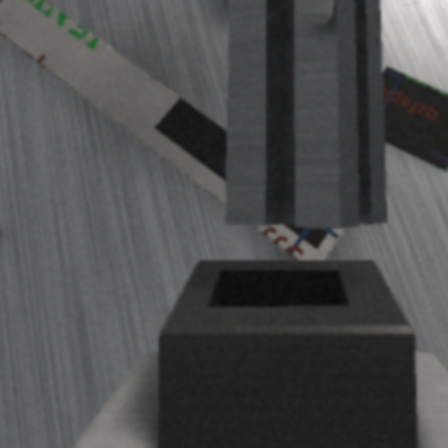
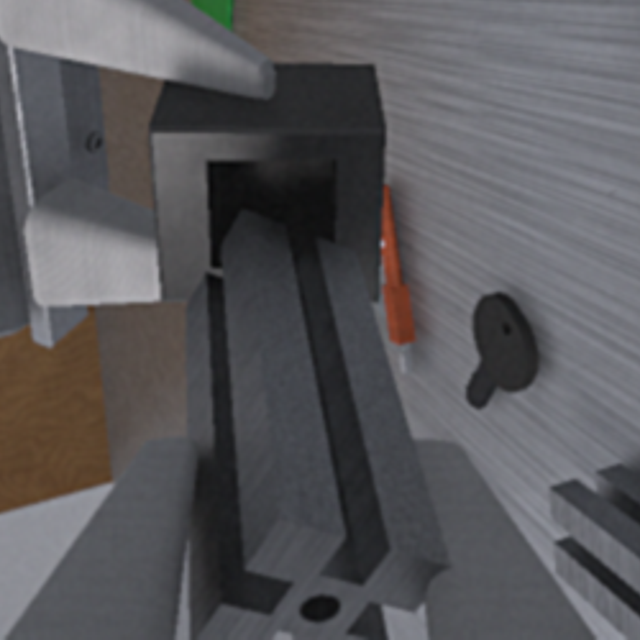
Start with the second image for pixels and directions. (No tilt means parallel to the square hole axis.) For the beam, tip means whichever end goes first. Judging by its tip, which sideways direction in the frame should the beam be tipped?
Right

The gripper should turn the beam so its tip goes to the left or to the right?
So the tip goes to the right.

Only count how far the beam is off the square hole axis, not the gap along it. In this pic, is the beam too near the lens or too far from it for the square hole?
Too far

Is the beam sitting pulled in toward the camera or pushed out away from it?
Pushed out away from the camera, 5.0 mm.

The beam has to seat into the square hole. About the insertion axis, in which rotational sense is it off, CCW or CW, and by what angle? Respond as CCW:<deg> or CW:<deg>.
CW:28

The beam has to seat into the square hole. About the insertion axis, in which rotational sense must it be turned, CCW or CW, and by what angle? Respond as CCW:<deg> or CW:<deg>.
CCW:28

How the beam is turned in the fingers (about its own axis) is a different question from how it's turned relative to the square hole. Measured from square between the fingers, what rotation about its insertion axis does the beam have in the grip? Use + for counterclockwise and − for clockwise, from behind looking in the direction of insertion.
-28°
